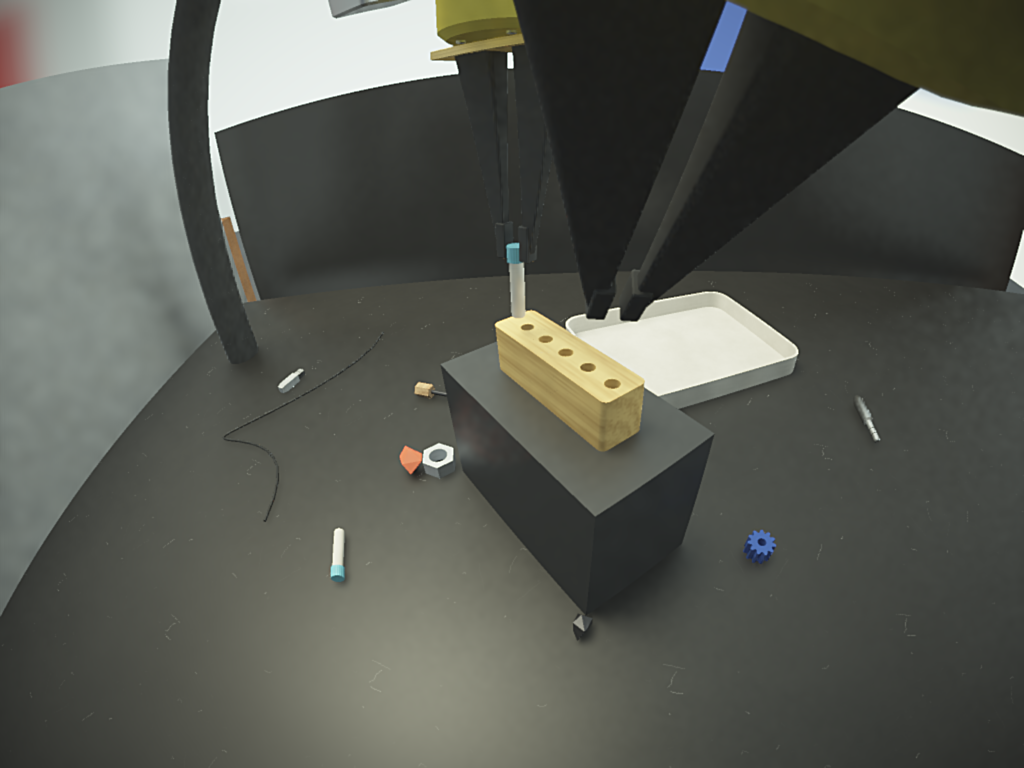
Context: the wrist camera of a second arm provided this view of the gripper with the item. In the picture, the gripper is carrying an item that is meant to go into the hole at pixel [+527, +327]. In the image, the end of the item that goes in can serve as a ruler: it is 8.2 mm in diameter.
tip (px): (518,316)
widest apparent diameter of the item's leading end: 12 px
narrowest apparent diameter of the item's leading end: 5 px
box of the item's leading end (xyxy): [512, 313, 524, 318]
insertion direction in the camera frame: [0.08, 0.81, 0.58]
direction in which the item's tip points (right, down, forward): [0.04, 0.84, 0.55]

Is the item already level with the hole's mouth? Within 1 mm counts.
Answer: no
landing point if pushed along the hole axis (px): (520,331)

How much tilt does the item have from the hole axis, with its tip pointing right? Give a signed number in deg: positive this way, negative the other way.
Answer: -2.1

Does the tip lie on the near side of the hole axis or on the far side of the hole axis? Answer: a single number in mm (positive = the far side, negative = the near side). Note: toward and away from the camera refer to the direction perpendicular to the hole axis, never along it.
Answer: -5.3

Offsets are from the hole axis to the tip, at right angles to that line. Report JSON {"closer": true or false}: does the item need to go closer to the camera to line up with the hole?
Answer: {"closer": false}

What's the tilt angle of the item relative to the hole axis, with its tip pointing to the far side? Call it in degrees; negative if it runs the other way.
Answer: -2.6
